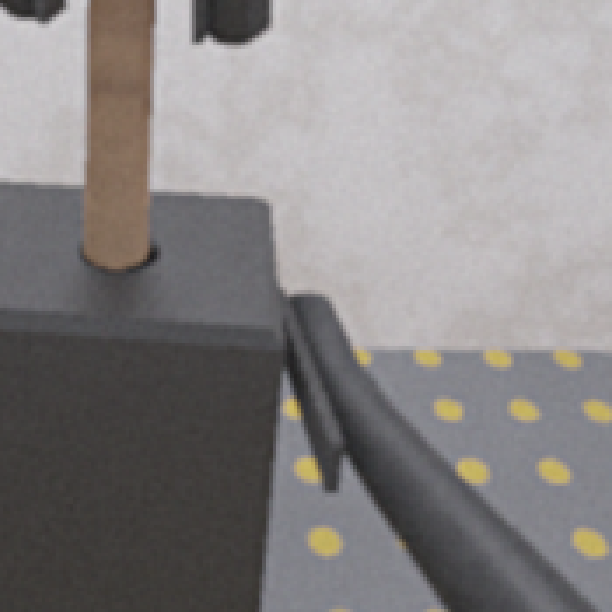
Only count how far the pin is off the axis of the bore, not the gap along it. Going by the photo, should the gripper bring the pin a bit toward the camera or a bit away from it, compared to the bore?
A bit away from the camera, 2 mm.
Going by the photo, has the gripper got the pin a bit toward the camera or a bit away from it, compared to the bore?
A bit toward the camera, 2 mm.
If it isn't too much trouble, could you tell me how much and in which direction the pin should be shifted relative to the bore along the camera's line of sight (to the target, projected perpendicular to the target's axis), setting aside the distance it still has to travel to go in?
2 mm away from the camera
